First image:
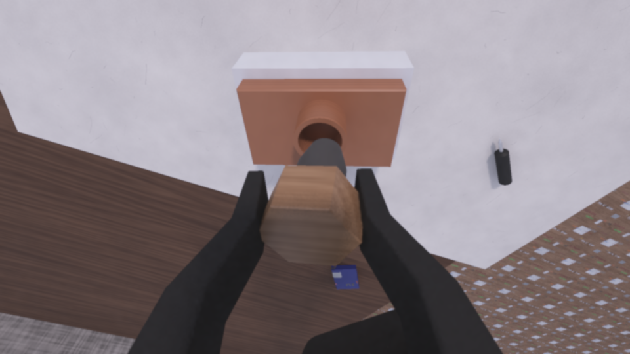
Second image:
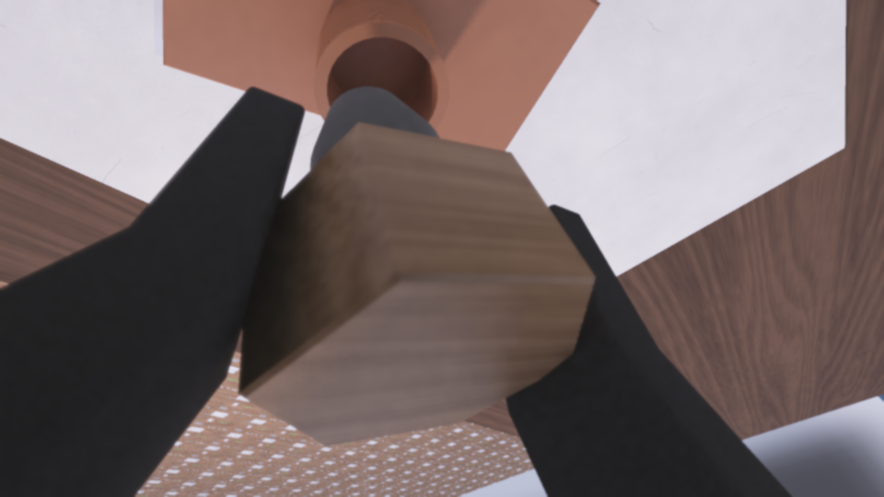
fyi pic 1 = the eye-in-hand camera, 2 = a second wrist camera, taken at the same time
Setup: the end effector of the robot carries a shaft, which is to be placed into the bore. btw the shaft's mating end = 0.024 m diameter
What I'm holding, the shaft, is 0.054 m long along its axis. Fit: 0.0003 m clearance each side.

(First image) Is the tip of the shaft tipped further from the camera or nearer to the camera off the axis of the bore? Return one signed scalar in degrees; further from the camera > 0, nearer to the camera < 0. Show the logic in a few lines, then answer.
If it were straight, the shaft would be seen about 37° from end-on
It's seen about 38° from end-on
Its tail end leans 38 - 37 = 1° further from the camera, so its tip points nearer to the camera
Final answer: -1

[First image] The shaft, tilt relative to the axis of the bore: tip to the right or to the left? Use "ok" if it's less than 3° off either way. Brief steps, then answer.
Tip at (325, 151)
50 mm back along its center line: (308, 230)
If it were straight, that would be at (321, 230)
The difference has a component of 13.1 px to the left
At about 2.61 px/mm, that's 13.1 / 2.61 = 5.0 mm
Its tail end leans asin(5.0 / 50) = 6° that way, so its tip points to the right
Final answer: Right

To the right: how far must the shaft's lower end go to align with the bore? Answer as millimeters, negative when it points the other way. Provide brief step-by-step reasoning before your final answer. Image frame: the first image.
Tip at (325, 151), bore at (319, 142)
Gap along the axis ≈ 11.7 mm
Pushed straight in, it lands at (326, 138)
Its miss has a component of 6.2 px to the right
Scale that way ≈ 1.82 px/mm
Offset = 6.2 / 1.82 = 3.4 mm
Final answer: -3.4
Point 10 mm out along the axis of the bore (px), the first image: (319, 152)
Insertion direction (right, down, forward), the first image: [0.06, -0.67, 0.74]
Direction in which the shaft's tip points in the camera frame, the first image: [0.16, -0.67, 0.72]
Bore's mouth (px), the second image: (384, 96)
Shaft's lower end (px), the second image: (368, 126)
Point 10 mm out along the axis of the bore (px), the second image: (387, 118)
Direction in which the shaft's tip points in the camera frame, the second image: [-0.27, -0.73, 0.63]
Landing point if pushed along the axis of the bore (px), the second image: (365, 99)
